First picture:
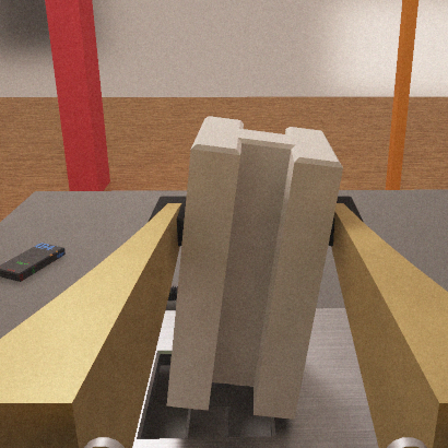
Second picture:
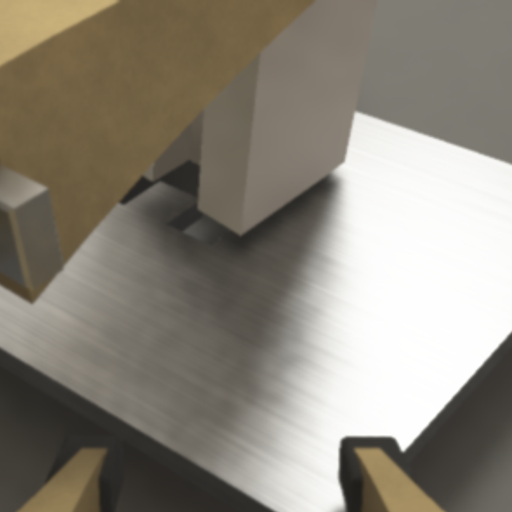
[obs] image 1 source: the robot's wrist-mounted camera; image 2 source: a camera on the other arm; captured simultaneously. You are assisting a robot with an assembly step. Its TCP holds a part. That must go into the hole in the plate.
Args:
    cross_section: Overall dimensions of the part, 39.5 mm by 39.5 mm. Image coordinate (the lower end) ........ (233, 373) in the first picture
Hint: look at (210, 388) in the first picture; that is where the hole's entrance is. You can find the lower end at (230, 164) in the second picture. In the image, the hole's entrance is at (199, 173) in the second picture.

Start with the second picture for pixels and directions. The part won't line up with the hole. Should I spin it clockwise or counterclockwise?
Spin it 2° counterclockwise.
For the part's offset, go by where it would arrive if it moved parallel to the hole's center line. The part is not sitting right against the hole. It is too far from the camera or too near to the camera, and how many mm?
Too near to the camera, by 3.2 mm.
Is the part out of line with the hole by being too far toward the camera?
Yes
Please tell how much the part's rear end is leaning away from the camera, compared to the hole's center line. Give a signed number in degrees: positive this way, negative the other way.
-4
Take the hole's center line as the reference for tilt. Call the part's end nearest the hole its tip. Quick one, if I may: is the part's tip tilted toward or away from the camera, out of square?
Away
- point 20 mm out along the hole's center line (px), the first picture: (208, 339)
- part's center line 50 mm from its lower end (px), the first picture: (251, 241)
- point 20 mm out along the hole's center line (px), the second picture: (194, 98)
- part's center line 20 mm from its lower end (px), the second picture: (237, 89)
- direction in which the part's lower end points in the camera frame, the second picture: [-0.08, 0.64, 0.76]
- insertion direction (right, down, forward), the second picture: [0.03, 0.70, 0.72]
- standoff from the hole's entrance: 0.41 cm
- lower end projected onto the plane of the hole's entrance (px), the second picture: (231, 179)
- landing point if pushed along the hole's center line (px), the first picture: (233, 382)
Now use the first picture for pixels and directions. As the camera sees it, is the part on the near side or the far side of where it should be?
the far side
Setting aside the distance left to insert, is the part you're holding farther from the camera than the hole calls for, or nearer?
Farther
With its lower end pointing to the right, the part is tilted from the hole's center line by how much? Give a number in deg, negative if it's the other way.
-8
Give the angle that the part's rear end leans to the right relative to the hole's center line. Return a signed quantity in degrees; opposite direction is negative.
8
